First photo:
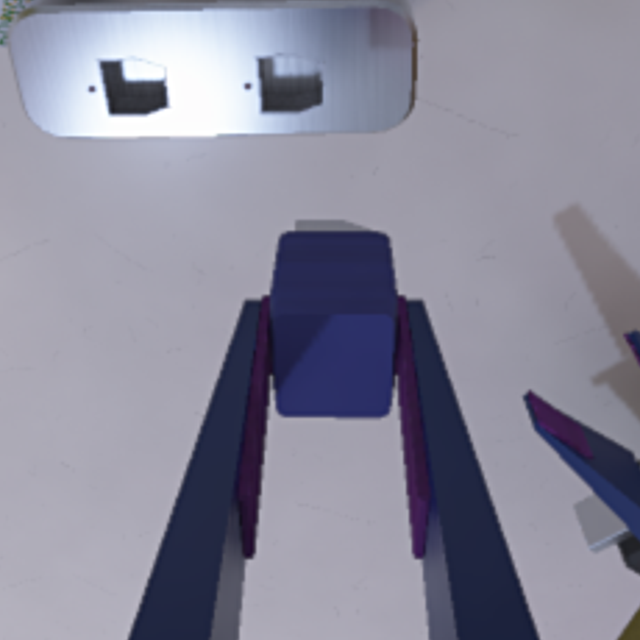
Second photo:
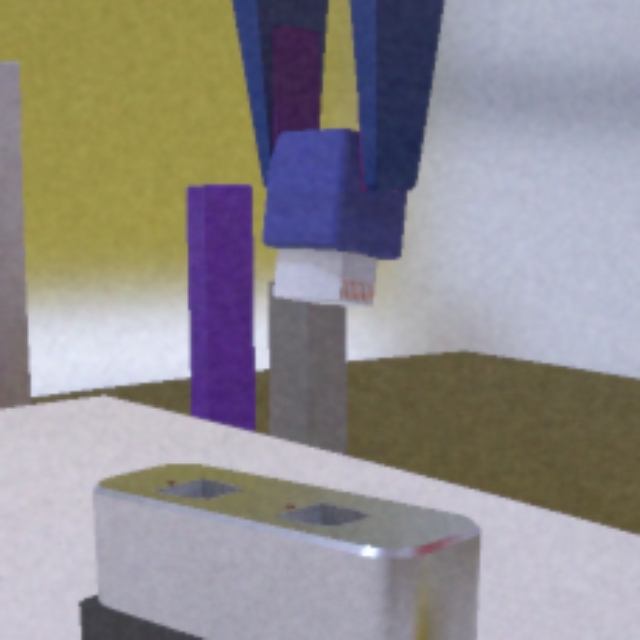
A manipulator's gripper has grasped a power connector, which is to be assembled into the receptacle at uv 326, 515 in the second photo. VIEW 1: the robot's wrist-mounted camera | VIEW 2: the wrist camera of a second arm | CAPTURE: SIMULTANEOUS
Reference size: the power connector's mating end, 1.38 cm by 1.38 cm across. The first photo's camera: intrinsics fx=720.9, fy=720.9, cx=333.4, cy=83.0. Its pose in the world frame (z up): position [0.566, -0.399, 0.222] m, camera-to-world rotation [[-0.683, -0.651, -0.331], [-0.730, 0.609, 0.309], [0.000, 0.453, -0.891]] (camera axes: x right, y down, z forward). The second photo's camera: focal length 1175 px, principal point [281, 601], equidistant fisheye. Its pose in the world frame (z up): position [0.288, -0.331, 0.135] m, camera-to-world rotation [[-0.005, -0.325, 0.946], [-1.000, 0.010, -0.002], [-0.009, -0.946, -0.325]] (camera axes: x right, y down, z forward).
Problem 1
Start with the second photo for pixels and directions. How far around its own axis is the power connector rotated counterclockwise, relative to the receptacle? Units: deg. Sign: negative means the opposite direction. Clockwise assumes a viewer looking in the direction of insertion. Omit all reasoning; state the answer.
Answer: -1

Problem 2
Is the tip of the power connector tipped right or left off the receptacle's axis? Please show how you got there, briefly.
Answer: Tip at [326, 302]
30 mm back along its center line: [342, 142]
If it were straight, that would be at [326, 139]
The difference has a component of 16.4 px right
At about 5.55 px/mm, that's 16.4 / 5.55 = 3.0 mm
Its back end leans asin(3.0 / 30) = 6° that way, so its tip points left
Final answer: left

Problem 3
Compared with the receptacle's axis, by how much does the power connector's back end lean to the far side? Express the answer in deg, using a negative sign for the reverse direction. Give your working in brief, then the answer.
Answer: If it were straight, the power connector would be seen about 86° from end-on
It's seen about 93° from end-on
Its back end leans 93 - 86 = 7° to the far side, so its tip points to the near side
Final answer: 7

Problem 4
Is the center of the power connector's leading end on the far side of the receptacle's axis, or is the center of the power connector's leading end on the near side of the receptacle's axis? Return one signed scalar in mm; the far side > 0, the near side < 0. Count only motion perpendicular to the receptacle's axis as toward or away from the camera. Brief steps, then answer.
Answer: The second photo: tip at [326, 302], receptacle at [326, 515]
The first photo: tip at [334, 252], receptacle at [291, 85]
Let g be the gap along the axis, d the offset away from the second photo's camera, and s the offset to the right in the second photo
s ≈ 0.1 mm
In the second photo it looks 39.1 mm out along the axis: 0.97 g + 0.25 d = 39.1
In the first photo it looks 11.3 mm across the axis (right is positive): -0.74 d + 0.67 s = 11.3
Solving: g = 44.2 mm, d = -15.2 mm
Final answer: -15.2
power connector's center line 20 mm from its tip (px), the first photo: [333, 321]
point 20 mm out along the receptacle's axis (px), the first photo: [285, 130]
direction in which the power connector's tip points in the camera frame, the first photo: [0.01, -0.31, 0.95]
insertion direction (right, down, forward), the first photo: [0.00, -0.45, 0.89]
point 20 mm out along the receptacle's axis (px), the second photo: [326, 418]
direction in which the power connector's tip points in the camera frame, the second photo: [-0.09, 0.97, 0.21]
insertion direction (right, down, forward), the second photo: [0.01, 0.95, 0.33]
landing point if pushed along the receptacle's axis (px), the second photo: [326, 535]
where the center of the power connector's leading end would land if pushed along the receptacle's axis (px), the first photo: [334, 128]
